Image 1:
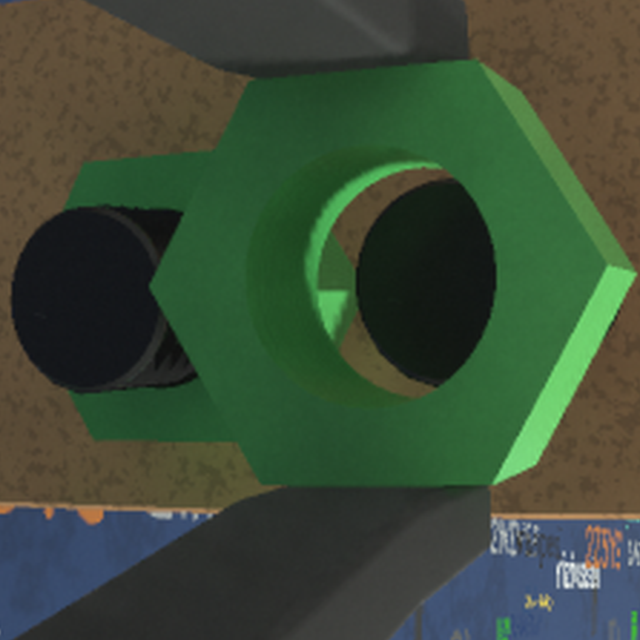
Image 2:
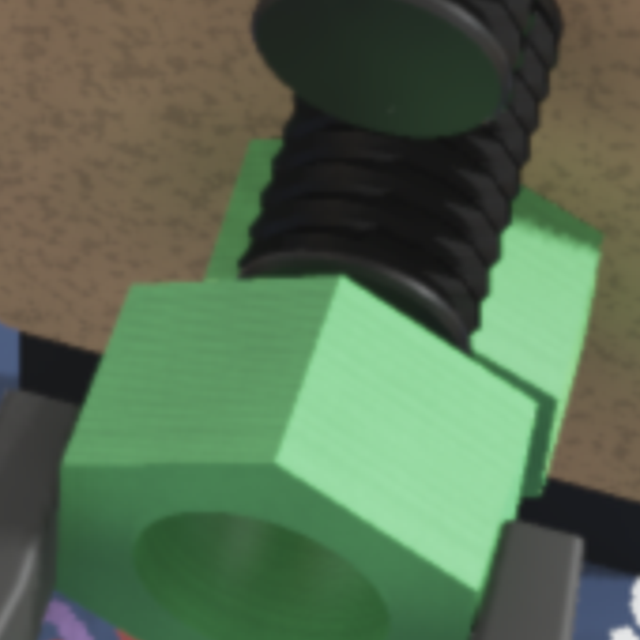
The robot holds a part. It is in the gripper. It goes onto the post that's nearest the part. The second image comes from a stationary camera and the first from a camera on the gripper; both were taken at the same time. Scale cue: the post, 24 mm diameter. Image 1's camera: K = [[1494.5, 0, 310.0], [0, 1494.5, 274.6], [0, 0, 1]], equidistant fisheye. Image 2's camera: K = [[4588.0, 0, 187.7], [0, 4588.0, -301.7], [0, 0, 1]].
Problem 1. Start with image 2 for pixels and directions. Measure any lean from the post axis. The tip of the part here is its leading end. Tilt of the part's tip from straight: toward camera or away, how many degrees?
Away, 4°

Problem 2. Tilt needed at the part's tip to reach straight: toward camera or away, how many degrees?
Toward, 4°

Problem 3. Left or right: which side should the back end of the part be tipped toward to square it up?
Right

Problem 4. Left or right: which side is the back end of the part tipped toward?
Left

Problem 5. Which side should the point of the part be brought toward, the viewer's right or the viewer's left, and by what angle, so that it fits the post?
The viewer's left, 2°
